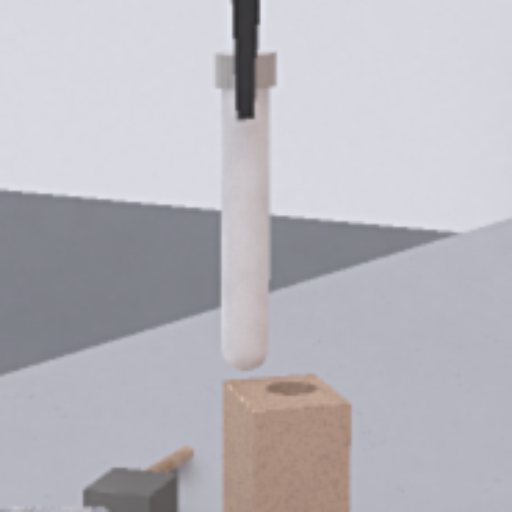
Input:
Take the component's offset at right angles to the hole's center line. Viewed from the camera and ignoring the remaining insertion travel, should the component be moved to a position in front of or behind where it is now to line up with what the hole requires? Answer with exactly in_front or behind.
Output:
in_front
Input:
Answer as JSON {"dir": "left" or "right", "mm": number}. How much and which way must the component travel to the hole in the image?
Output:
{"dir": "right", "mm": 16.7}
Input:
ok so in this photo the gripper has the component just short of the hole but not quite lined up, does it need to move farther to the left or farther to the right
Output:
farther to the right
